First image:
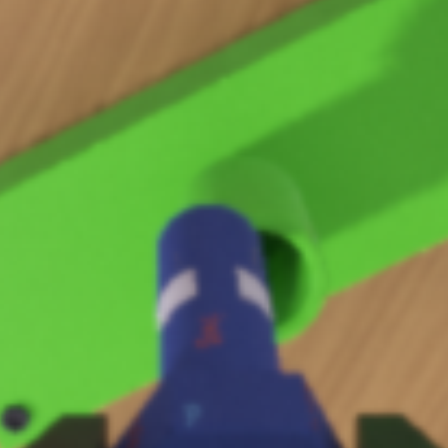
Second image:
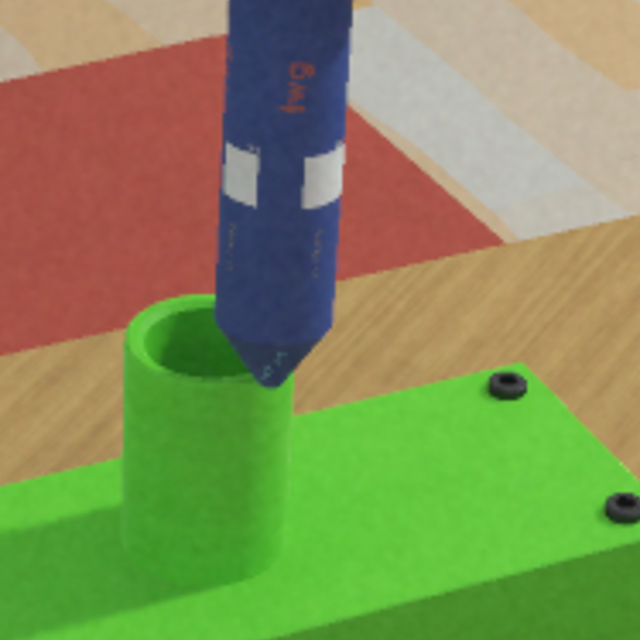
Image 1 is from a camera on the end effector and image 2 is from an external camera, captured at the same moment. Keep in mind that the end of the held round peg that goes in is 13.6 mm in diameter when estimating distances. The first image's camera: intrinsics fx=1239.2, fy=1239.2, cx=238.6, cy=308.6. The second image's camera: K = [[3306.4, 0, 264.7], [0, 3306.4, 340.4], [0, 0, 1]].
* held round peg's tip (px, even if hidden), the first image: (205, 222)
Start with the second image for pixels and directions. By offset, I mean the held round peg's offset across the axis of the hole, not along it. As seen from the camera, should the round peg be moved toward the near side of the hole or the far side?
far
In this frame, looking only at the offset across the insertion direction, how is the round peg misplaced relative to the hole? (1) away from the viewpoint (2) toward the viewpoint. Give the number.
2
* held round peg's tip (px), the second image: (270, 382)
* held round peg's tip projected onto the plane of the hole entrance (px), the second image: (270, 384)
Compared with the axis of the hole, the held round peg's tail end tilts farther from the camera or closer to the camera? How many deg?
7 degrees farther
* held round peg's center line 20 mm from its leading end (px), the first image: (212, 295)
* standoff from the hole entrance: 0.3 mm
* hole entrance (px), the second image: (210, 337)
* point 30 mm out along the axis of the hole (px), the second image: (217, 113)
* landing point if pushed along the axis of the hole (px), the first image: (205, 221)
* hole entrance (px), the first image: (257, 284)
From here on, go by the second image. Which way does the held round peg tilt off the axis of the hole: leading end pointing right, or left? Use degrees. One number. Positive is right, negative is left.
-1
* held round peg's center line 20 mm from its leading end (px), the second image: (278, 223)
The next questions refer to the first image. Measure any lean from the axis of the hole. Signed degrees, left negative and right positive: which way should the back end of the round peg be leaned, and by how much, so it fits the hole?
+2°
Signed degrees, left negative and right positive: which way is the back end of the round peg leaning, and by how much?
-2°
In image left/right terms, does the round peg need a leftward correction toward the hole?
No
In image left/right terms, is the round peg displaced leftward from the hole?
Yes
